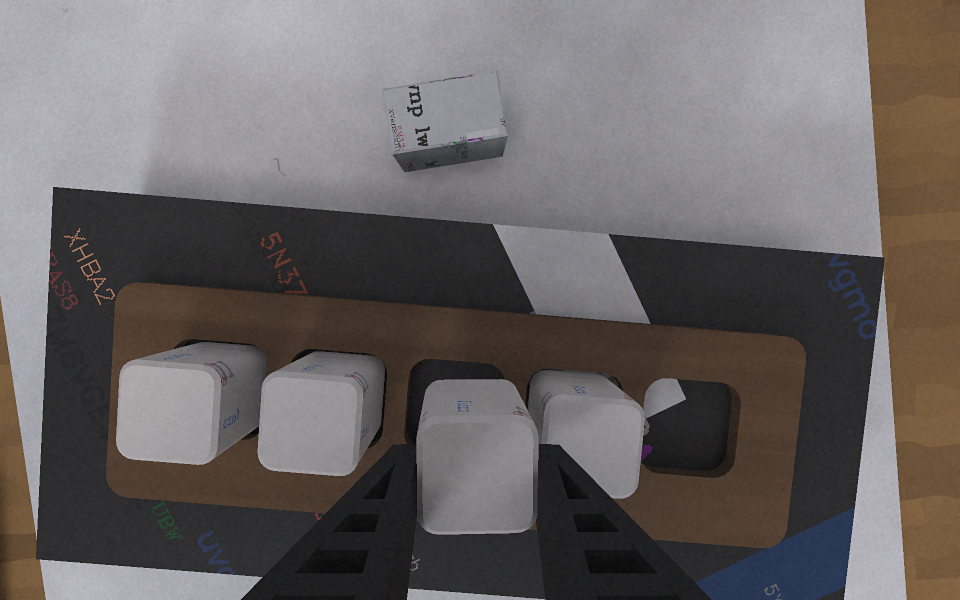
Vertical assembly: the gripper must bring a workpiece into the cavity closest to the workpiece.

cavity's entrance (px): (454, 409)
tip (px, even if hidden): (471, 424)
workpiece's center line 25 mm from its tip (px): (476, 467)
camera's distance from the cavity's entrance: 13.3 cm
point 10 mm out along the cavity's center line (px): (453, 420)
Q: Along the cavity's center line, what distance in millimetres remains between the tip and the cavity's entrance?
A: Unclear when looking along the axis: roughly 8 to 22 mm. A look from the side would settle it.
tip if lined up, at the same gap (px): (453, 422)
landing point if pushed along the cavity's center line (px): (471, 411)
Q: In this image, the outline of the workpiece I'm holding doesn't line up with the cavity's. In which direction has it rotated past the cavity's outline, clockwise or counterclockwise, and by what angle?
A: Counterclockwise, 5°.
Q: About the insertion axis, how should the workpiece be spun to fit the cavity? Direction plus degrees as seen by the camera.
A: CW 5°
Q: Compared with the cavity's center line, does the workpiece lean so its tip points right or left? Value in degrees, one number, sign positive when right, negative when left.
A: -2
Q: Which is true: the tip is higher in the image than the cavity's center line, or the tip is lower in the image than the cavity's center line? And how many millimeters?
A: lower, 0.5 mm
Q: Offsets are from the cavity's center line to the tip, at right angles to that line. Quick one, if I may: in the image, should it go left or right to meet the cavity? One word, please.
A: left
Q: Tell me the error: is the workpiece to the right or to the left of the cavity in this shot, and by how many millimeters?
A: To the right, 3.8 millimeters
